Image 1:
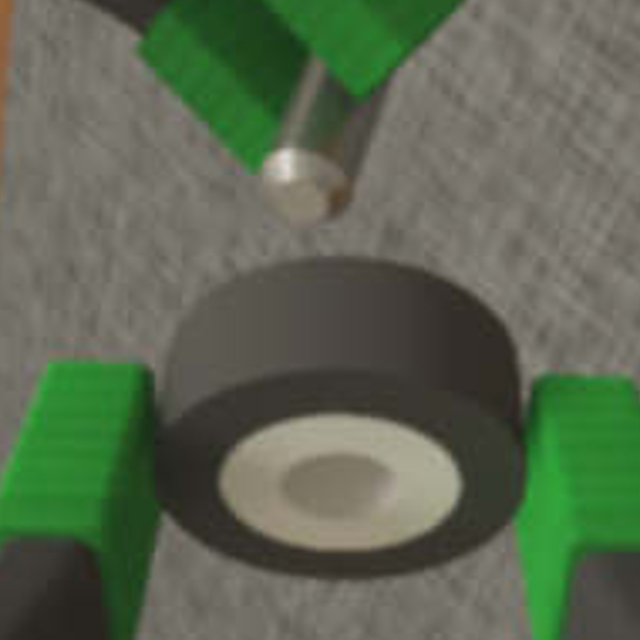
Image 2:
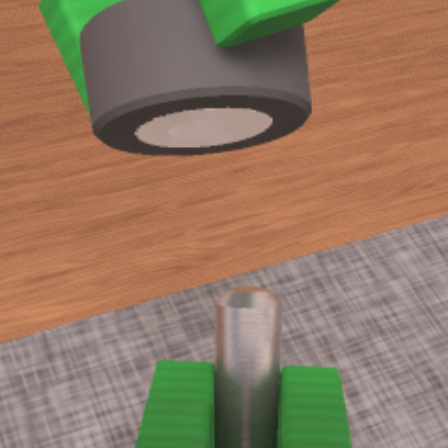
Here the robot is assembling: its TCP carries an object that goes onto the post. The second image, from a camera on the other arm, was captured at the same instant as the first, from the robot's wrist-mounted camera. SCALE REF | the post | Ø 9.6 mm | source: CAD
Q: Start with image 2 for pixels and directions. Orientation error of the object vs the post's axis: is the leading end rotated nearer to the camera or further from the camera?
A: nearer
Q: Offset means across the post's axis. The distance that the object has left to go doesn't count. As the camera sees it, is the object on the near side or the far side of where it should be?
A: the far side
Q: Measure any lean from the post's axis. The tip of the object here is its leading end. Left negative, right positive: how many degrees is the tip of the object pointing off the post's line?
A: 8°
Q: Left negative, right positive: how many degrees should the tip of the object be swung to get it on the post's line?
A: -8°
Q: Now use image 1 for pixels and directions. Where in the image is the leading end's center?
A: (343,373)
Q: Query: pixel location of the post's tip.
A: (300,201)
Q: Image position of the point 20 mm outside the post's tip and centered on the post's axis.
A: (241,353)
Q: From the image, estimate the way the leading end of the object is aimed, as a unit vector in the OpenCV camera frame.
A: [0.01, -0.82, 0.57]
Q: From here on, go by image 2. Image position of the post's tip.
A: (249,289)
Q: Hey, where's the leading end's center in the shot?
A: (204,129)
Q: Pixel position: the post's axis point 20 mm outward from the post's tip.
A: (253,138)
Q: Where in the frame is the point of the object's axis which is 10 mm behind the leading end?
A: (195,55)
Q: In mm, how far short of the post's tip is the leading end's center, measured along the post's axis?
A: 21.3 mm
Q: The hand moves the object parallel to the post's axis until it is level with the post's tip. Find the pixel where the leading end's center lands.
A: (203,280)
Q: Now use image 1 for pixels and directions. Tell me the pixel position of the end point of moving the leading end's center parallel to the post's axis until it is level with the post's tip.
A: (397,205)
